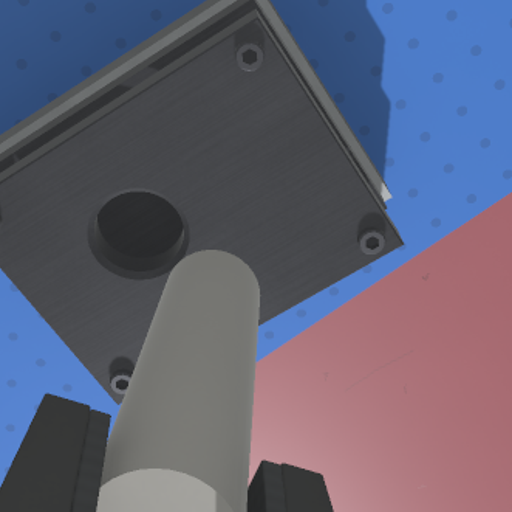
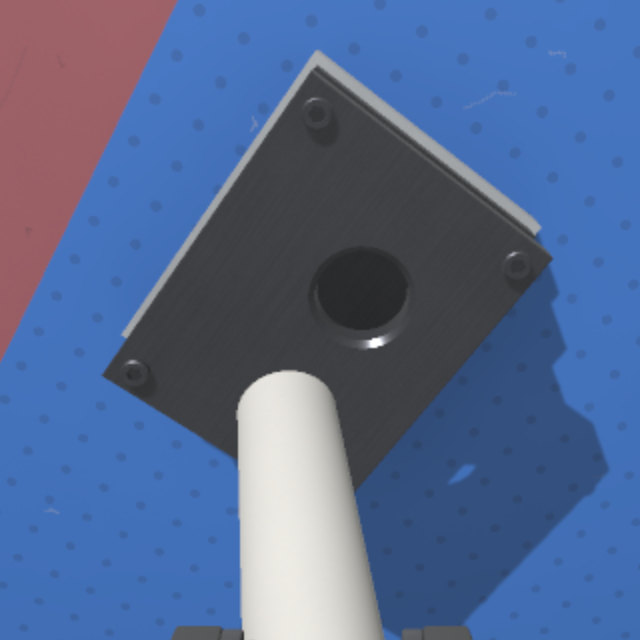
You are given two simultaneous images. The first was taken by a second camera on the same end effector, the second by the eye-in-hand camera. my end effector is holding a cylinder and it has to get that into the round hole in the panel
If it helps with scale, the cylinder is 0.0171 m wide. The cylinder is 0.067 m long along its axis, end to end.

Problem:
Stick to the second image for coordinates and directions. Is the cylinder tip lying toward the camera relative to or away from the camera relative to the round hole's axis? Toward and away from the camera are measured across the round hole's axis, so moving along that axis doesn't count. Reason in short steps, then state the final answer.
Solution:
The second image: tip at [286, 413], round hole at [362, 298]
The first image: tip at [212, 295], round hole at [138, 235]
Let g be the gap along the axis, d the offset away from the second image's camera, and s the offset to the right in the second image
s ≈ -11.9 mm
In the second image it looks 19.9 mm out along the axis: 0.31 g + 0.94 d + 0.11 s = 19.9
In the first image it looks 8.7 mm out along the axis: 0.47 g - 0.85 d - 0.25 s = 8.7
Solving: g = 33.2 mm, d = 11.6 mm
So: Away

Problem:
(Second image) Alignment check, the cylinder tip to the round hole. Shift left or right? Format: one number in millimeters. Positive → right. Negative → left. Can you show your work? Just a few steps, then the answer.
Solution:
Tip at [286, 413], round hole at [362, 298]
Gap along the axis ≈ 32.7 mm
Pushed straight in, it lands at [300, 344]
Its miss has a component of 57.1 px left
Scale that way ≈ 4.78 px/mm
Offset = 57.1 / 4.78 = 11.9 mm
So: +11.9

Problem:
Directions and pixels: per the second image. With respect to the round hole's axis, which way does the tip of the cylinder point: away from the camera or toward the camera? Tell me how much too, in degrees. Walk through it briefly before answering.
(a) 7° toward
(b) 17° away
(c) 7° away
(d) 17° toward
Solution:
Tip at [286, 413]
30 mm back along its center line: [300, 529]
If it were straight, that would be at [268, 508]
The difference has a component of 20.7 px away from the camera
At about 6.01 px/mm, that's 20.7 / 6.01 = 3.4 mm
Its rear end leans asin(3.4 / 30) = 7° that way, so its tip points toward the camera
So: a

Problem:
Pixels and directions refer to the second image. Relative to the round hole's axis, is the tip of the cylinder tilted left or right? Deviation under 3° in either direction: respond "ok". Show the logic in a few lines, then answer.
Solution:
Tip at [286, 413]
30 mm back along its center line: [300, 529]
If it were straight, that would be at [268, 508]
The difference has a component of 33.2 px right
At about 7.09 px/mm, that's 33.2 / 7.09 = 4.7 mm
Its rear end leans asin(4.7 / 30) = 9° that way, so its tip points left
So: Left
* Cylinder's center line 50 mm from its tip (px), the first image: [179, 452]
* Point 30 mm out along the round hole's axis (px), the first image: [126, 311]
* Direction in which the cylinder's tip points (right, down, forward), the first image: [0.07, -0.19, 0.98]
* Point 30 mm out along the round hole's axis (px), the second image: [362, 353]
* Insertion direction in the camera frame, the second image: [-0.02, -0.36, 0.93]
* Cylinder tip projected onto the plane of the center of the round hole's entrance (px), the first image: [211, 214]

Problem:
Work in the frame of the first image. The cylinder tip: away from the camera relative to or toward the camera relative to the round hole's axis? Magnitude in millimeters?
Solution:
Toward, 6.3 mm

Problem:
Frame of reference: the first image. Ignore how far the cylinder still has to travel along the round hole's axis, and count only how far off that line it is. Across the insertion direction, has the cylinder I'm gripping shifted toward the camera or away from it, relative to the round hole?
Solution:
It has shifted toward the camera.

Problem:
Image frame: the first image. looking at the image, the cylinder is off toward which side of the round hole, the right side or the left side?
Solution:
the right side

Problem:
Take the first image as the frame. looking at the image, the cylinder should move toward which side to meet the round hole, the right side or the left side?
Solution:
the left side
